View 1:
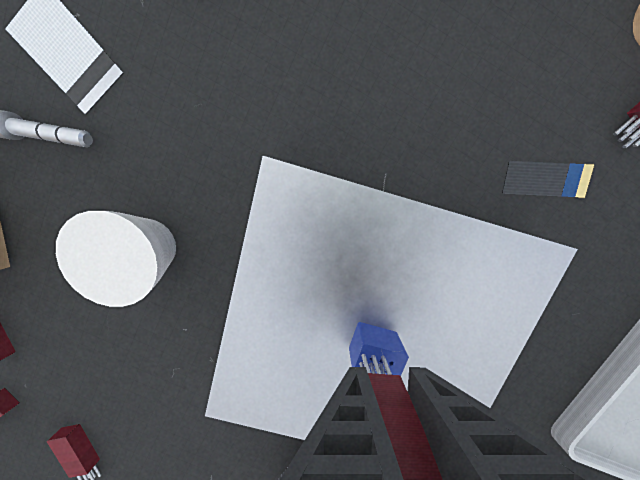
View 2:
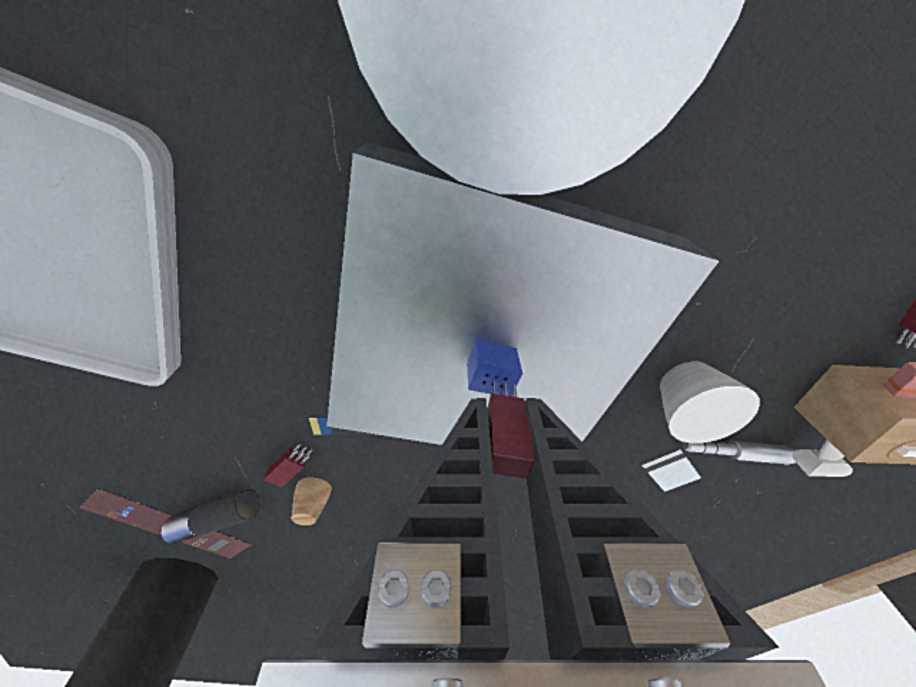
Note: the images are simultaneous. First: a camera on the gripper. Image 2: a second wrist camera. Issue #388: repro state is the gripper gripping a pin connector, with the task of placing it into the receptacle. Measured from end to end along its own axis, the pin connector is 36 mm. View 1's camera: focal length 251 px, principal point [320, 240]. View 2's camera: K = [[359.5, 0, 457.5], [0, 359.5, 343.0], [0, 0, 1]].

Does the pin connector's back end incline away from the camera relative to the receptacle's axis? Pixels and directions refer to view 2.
no
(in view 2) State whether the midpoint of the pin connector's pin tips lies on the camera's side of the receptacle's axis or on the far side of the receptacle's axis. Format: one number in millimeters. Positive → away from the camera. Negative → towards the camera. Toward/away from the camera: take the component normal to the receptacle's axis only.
3
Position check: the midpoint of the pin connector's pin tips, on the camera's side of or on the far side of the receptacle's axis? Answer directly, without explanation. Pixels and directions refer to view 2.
far side
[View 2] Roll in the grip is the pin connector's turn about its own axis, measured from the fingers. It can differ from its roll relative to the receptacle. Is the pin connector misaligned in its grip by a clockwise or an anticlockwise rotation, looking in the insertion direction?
Clockwise
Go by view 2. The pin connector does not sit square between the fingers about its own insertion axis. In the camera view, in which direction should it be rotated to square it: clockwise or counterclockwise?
Counterclockwise
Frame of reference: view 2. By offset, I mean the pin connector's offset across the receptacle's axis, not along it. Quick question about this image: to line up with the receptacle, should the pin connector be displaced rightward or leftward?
It should be displaced leftward.
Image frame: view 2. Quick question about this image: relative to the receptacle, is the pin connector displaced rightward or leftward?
It's displaced rightward.
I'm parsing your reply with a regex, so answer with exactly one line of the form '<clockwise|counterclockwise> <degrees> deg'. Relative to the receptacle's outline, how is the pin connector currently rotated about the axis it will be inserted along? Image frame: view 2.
counterclockwise 7 deg
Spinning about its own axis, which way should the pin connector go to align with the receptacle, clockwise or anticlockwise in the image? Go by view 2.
It should go clockwise.
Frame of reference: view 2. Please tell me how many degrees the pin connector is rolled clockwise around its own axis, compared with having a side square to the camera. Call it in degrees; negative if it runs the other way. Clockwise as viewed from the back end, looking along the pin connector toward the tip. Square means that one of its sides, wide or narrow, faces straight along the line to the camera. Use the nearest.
16
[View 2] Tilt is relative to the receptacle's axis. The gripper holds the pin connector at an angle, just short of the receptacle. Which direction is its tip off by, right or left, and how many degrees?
Right, 3 degrees
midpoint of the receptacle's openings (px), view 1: [380, 365]
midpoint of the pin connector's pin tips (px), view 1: [372, 360]
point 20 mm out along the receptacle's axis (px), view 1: [396, 417]
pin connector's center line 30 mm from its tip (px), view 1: [404, 459]
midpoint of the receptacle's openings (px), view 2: [495, 381]
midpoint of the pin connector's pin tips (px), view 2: [503, 387]
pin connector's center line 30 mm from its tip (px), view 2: [509, 450]
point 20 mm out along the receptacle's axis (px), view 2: [501, 424]
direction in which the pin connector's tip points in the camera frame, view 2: [0.06, -0.51, 0.86]
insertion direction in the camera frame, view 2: [-0.02, -0.60, 0.80]
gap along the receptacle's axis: 1 mm
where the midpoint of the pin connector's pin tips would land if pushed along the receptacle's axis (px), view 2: [503, 386]
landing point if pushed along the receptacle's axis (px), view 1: [371, 358]
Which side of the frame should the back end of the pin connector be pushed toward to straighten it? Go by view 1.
Left
